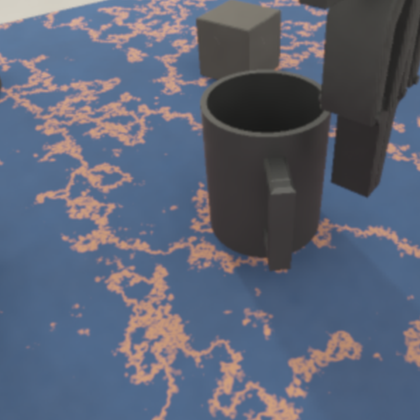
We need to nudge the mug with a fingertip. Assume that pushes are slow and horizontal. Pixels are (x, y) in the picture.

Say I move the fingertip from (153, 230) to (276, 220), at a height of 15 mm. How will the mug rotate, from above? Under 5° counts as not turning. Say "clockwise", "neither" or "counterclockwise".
counterclockwise
